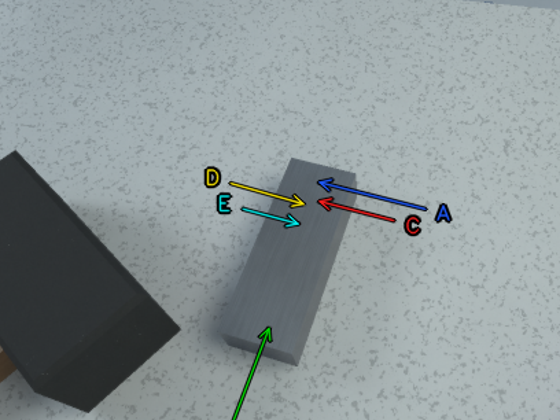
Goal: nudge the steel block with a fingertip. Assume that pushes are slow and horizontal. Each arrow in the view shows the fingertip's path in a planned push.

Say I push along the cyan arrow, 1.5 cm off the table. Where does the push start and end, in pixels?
From (242, 209) to (297, 223)

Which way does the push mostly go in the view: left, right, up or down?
right

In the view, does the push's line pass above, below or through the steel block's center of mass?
Above it

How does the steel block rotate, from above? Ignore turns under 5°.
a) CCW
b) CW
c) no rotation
b
